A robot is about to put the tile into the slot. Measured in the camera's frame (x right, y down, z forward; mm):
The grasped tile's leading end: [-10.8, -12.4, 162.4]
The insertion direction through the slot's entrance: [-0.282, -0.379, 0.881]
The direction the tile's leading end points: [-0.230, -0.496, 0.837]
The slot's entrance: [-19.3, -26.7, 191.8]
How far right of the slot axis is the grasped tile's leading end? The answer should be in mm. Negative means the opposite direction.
-1.1
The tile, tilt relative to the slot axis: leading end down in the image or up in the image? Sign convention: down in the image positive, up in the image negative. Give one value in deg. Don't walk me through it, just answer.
-7
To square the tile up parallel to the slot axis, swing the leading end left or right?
left
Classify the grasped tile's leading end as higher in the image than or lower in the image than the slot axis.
lower
